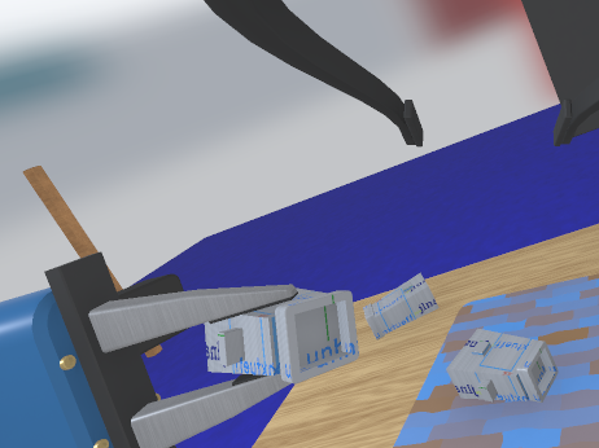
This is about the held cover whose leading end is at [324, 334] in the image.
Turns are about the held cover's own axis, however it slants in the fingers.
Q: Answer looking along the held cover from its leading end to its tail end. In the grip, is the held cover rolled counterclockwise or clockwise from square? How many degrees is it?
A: Clockwise, 14 degrees

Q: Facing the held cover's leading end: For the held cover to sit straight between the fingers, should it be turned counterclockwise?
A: Yes

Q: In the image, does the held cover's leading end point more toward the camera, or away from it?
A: Toward

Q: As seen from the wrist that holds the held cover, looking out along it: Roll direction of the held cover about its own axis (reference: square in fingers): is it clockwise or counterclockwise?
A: Counterclockwise

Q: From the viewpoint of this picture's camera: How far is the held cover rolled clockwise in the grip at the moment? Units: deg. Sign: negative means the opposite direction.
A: 14
